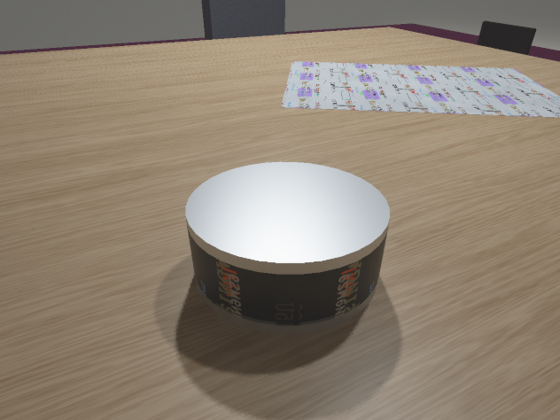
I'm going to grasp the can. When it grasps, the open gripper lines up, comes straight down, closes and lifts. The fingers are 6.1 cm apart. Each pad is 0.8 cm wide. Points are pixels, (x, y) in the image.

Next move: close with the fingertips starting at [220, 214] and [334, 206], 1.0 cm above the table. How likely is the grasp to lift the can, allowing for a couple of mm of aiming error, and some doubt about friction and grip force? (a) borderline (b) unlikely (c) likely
b
